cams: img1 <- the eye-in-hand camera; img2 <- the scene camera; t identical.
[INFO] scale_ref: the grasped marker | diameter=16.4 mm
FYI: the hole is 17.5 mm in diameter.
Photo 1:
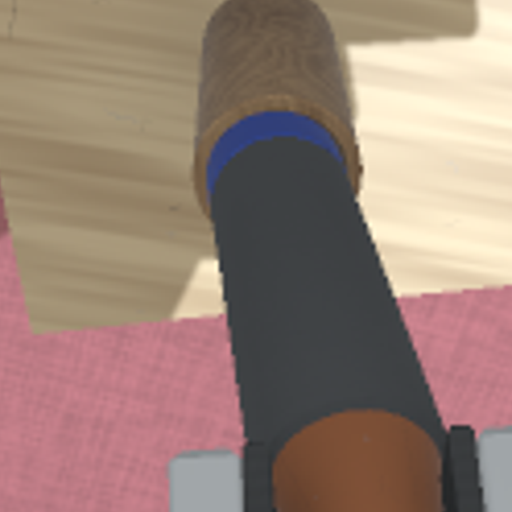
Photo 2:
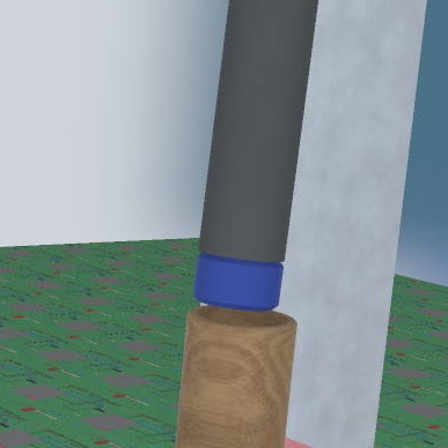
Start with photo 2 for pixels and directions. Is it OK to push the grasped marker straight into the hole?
No. Swing the grasped marker's back end 4° toward the viewer, pivoting on its leading end. Move the grasped marker 2 mm to the right. Then push it straight in.

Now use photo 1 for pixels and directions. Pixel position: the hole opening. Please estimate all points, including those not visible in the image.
x=277, y=176

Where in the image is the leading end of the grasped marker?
x=273, y=171

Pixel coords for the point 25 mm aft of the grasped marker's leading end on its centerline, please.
x=297, y=263

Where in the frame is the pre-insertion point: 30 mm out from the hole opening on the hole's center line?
x=285, y=291

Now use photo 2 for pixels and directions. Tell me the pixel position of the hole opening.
x=242, y=316

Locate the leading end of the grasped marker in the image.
x=235, y=304

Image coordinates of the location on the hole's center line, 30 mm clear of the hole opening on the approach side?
x=258, y=157

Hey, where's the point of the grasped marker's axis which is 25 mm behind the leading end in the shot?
x=251, y=172

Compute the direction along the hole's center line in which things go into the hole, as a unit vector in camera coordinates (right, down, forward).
[-0.09, 0.98, 0.18]

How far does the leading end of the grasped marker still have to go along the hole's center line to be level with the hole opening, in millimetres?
2 mm

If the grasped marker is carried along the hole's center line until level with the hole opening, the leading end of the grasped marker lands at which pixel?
x=234, y=315

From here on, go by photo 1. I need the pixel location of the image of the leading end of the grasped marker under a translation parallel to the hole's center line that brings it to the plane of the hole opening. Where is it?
x=273, y=165
